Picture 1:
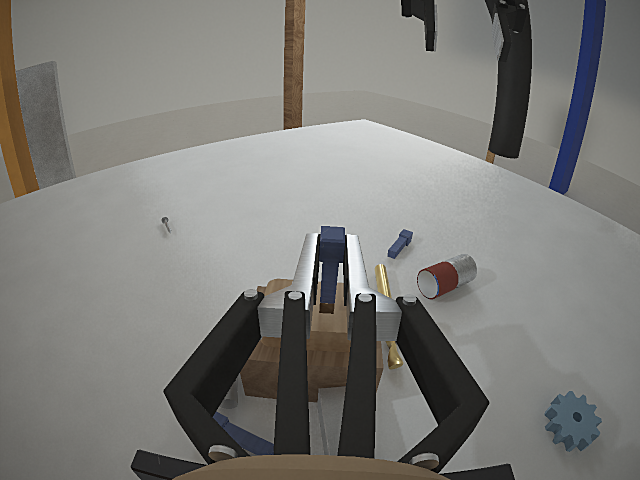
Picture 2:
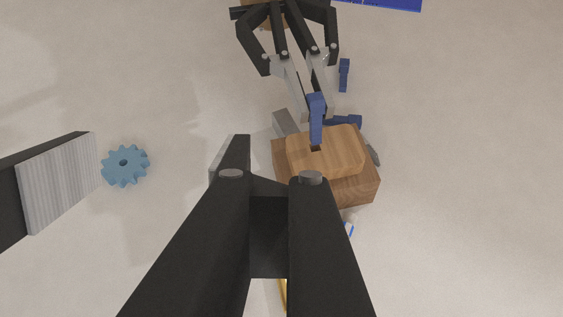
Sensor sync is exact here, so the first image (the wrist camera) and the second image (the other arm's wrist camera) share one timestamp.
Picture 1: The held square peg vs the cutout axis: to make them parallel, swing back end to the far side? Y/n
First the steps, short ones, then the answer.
If it were straight, the held square peg would be seen about 48° from end-on
It's seen about 40° from end-on
Its back end leans 48 - 40 = 8° to the near side, so its tip points to the far side
So: yes
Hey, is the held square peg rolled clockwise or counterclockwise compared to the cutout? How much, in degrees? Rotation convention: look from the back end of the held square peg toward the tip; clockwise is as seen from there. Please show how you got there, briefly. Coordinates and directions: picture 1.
Across its tip, its midline runs from (320, 297) to (334, 298)
Matched to the cutout, that would run from (320, 297) to (334, 298)
So it's rolled about 0°
So: 0°
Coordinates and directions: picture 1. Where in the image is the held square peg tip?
(327, 297)
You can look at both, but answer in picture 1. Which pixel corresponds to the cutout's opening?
(326, 308)
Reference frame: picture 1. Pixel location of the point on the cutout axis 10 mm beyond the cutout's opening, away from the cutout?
(327, 294)
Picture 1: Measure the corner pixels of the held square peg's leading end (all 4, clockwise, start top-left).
(320, 291), (335, 292), (334, 303), (319, 302)
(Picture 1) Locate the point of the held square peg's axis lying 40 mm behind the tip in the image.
(332, 239)
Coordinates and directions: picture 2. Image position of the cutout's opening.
(315, 147)
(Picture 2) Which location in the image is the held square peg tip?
(315, 141)
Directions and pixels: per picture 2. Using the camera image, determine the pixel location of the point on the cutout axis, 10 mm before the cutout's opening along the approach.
(315, 139)
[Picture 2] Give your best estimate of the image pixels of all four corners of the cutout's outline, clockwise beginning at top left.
(308, 144), (318, 142), (321, 150), (311, 152)
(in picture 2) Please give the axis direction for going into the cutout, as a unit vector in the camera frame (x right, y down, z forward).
[0.03, 0.56, 0.83]
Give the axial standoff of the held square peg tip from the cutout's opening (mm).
7.8 mm
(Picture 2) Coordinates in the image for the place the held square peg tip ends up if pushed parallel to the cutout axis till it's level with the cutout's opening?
(315, 147)
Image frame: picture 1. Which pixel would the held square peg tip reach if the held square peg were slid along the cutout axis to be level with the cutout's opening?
(326, 308)
